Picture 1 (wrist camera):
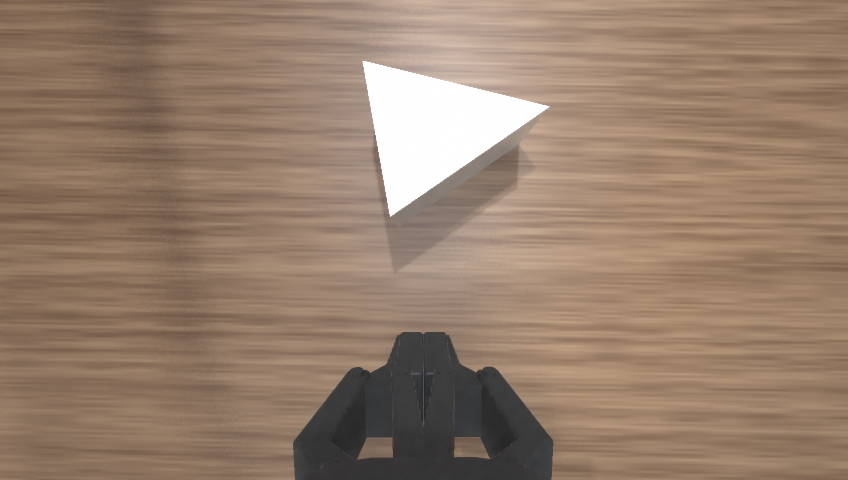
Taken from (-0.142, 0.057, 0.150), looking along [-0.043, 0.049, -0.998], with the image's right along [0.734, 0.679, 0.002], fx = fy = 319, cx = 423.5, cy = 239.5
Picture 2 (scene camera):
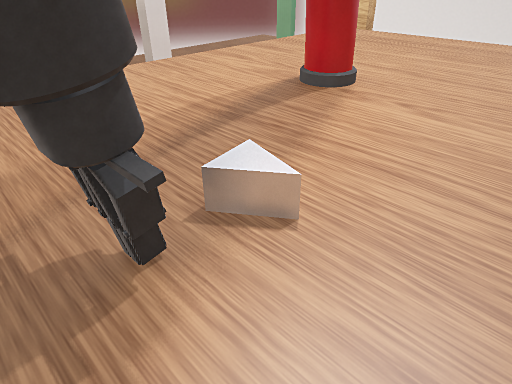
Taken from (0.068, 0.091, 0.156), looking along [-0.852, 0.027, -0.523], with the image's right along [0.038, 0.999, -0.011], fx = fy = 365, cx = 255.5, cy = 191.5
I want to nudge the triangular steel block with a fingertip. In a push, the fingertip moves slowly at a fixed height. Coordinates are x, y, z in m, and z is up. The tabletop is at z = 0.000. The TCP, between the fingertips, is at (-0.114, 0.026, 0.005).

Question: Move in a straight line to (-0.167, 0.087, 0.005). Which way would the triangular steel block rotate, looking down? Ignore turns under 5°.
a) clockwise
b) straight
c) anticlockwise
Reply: a

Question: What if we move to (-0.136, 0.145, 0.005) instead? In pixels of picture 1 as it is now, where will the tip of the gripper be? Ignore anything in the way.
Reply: (562, 129)

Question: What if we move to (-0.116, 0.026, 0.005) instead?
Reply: (418, 350)

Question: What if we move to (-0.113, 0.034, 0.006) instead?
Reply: (436, 341)
